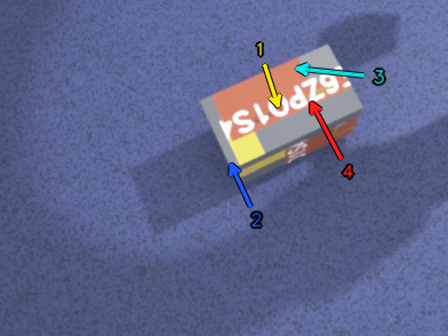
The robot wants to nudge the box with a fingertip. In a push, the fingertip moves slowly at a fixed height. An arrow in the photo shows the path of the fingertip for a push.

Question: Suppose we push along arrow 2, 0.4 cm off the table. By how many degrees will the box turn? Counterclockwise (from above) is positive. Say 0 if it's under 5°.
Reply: -27
